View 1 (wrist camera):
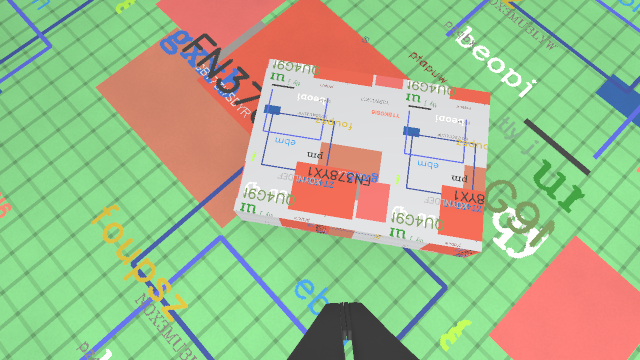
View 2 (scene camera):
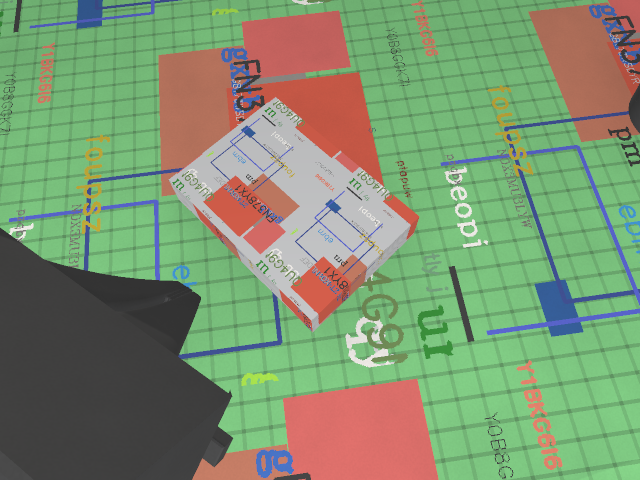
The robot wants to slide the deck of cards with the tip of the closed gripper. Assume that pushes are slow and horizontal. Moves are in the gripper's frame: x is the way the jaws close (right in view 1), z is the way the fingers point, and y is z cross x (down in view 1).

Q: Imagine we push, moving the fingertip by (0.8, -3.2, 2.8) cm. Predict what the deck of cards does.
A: It slides along with almost no turn.

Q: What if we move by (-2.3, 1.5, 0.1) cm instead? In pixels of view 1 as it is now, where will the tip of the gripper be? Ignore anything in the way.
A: (282, 337)

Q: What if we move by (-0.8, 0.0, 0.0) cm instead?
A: (321, 306)
